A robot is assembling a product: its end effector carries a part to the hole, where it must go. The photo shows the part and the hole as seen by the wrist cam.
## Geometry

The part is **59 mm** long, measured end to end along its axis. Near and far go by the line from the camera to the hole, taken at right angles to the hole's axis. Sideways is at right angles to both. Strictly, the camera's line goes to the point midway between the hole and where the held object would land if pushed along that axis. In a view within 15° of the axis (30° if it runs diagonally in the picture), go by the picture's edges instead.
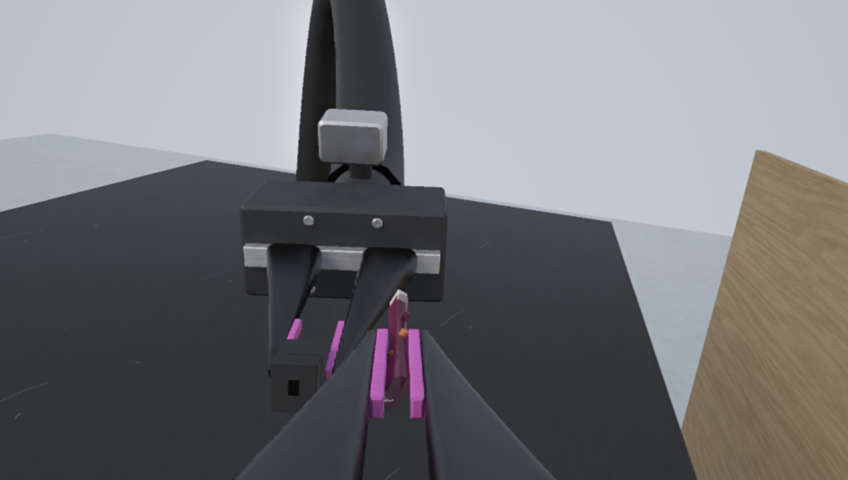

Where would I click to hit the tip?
(398, 298)
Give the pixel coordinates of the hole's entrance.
(293, 388)
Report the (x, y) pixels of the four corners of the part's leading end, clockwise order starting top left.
(398, 289), (407, 294), (398, 307), (390, 302)
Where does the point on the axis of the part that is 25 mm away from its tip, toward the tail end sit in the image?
(398, 328)
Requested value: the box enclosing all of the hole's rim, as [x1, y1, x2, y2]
[288, 380, 299, 396]
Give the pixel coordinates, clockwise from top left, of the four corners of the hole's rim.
(288, 380), (299, 380), (298, 396), (288, 396)
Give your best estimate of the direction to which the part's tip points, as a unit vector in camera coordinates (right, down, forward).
[-0.03, -0.19, 0.98]
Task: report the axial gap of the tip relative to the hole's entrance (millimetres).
9.5
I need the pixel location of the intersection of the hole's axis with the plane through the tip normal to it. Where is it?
(286, 401)
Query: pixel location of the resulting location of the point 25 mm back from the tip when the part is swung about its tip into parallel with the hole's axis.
(394, 325)
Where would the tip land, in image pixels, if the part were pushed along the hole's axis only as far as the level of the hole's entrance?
(399, 290)
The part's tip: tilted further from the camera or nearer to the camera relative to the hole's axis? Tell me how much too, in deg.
1° nearer
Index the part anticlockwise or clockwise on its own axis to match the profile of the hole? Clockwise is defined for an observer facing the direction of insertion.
Anticlockwise
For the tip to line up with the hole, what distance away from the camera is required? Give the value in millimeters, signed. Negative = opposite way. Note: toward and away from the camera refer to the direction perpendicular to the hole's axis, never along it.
41.8
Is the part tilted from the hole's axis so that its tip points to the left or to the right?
Left
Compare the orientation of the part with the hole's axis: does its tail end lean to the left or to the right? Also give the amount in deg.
3° right
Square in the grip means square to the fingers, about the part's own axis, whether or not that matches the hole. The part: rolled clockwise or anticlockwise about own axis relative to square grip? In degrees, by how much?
30° clockwise
